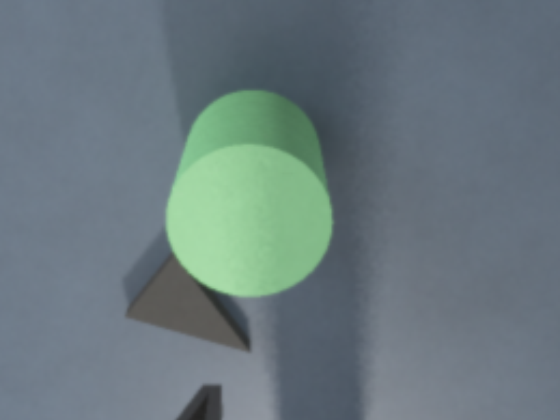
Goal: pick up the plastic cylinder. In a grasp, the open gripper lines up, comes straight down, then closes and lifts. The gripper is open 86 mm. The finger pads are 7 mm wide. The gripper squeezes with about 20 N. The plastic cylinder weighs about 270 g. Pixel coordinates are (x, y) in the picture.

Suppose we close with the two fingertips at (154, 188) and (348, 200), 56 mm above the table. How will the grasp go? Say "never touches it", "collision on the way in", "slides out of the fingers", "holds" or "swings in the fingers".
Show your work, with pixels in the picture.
Way in: clear.
The fingers overlap it by 27 mm from their tips.
Width at the pads: 67 mm
Once gripped, the pads press on it head-on.
Weight: about 270 g
Center of mass: (251, 187), 3 mm horizontally from the middle of where it's gripped
The pads can hold that.
Answer: holds
